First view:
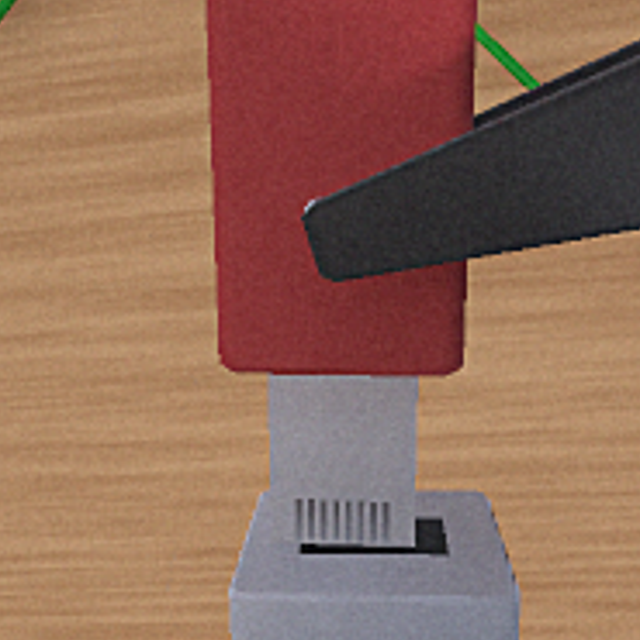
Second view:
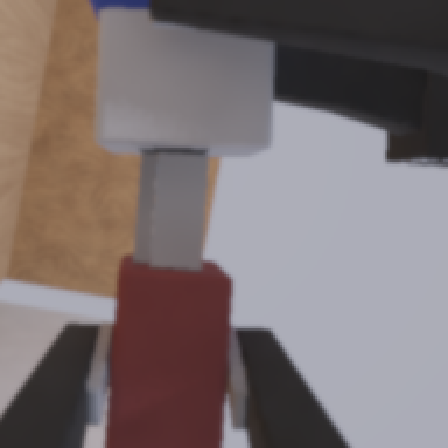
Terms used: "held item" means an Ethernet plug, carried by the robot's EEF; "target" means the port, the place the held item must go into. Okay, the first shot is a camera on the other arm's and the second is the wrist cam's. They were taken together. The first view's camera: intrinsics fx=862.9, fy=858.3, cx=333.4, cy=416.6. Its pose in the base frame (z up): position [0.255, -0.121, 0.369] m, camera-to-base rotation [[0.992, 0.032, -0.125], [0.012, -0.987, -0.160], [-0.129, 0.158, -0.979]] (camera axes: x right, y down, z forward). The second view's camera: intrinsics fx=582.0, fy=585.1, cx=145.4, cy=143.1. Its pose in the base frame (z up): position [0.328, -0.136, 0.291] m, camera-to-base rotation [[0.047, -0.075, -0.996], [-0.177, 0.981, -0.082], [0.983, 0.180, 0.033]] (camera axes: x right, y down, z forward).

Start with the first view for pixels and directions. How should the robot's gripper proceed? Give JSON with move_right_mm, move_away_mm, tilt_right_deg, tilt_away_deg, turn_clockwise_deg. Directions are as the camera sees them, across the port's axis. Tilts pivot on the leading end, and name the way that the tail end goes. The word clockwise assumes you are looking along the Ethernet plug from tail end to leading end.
{"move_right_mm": 2.4, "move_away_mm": 0.0, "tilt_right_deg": 0, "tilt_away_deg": -2, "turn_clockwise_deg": -3}

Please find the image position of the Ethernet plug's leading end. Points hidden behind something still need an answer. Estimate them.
(345, 531)

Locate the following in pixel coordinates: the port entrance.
(373, 535)

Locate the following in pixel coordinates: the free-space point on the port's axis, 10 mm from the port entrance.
(374, 423)

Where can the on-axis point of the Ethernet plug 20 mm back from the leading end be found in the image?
(345, 295)

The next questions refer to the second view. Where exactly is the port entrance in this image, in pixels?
(180, 151)

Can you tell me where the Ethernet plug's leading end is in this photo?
(180, 155)

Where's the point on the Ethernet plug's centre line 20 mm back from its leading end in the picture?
(170, 301)

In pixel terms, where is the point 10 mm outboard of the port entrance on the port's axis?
(178, 225)

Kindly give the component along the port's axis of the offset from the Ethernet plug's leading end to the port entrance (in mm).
0.4

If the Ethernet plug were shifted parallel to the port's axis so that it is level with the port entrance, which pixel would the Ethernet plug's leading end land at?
(180, 152)

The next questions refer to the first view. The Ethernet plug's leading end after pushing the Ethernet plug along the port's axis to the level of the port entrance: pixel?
(345, 535)
